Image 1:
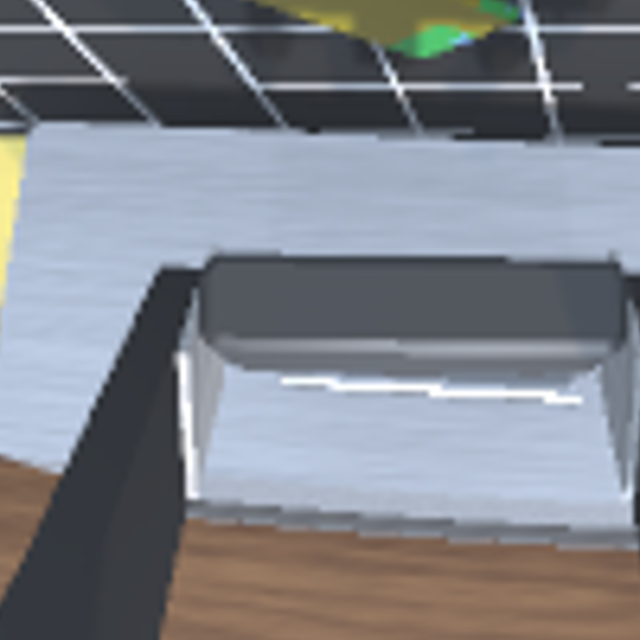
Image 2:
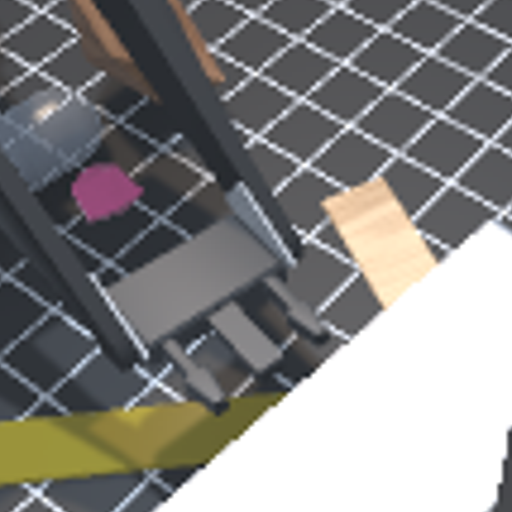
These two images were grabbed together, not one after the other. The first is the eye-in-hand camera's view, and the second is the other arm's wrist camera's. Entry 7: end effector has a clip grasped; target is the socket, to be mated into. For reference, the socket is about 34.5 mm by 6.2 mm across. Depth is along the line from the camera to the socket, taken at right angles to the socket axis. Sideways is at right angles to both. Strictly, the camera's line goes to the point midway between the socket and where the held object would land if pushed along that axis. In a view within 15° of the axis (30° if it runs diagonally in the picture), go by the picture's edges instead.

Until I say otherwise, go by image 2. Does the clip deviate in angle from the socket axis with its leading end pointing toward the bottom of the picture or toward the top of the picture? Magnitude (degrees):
Down, 6°

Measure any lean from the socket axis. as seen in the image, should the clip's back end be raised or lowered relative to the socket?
it should be lowered.

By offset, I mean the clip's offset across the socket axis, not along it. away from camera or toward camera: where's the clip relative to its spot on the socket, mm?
toward camera, 2.0 mm

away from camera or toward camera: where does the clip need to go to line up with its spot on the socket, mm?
away from camera, 2.0 mm

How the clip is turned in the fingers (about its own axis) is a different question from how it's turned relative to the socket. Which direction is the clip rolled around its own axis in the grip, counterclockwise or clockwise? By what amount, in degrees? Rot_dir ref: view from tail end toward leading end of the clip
0°

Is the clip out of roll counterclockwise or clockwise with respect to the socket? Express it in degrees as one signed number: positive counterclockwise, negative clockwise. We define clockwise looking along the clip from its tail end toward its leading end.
3
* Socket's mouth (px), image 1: [430, 356]
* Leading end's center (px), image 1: [410, 352]
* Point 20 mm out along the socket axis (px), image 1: [417, 323]
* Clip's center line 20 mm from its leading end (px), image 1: [412, 331]
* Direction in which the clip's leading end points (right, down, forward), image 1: [0.01, 0.26, 0.97]
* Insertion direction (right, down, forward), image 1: [0.10, 0.33, 0.94]
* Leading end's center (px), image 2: [273, 371]
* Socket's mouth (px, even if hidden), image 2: [314, 400]
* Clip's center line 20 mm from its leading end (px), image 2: [220, 315]
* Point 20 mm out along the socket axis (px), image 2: [253, 350]
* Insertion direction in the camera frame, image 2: [0.76, 0.53, -0.38]
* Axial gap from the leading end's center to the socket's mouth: 11.3 mm
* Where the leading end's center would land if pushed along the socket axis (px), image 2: [308, 400]
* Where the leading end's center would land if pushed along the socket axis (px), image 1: [418, 368]

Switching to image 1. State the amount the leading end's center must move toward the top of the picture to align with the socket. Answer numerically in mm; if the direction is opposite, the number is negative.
1.6

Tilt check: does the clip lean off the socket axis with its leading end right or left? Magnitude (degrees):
Left, 5°

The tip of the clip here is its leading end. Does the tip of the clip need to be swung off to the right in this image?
Yes.

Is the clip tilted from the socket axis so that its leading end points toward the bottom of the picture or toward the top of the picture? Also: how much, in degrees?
Up, 4°
